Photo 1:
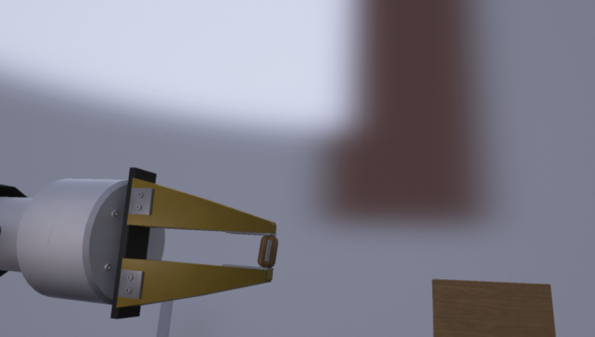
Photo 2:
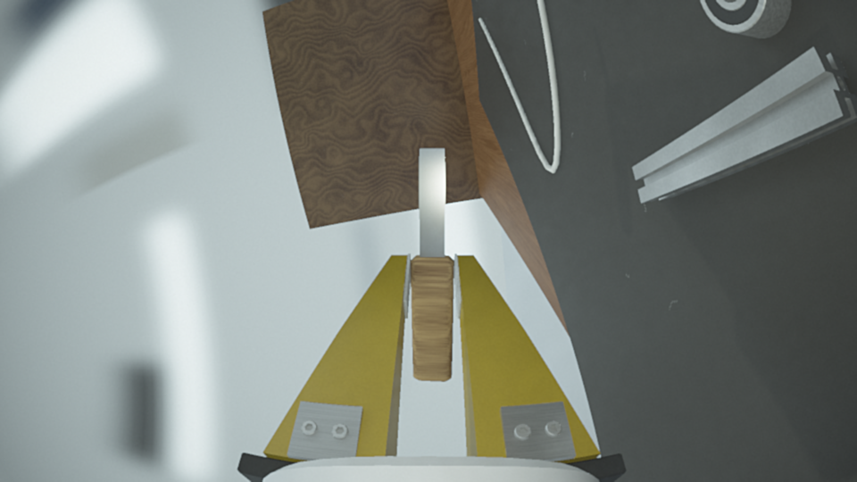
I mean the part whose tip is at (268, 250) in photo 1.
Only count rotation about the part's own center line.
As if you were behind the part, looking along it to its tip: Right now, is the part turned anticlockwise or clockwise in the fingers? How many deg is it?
anticlockwise, 5 degrees
